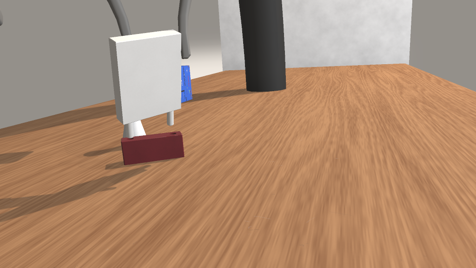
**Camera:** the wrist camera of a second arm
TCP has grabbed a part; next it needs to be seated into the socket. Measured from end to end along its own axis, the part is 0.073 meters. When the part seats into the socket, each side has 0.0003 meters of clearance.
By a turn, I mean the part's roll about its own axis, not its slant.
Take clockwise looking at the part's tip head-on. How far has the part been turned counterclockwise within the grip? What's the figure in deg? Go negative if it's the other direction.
-24
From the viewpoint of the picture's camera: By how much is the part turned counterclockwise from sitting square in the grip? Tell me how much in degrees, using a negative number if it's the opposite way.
+24
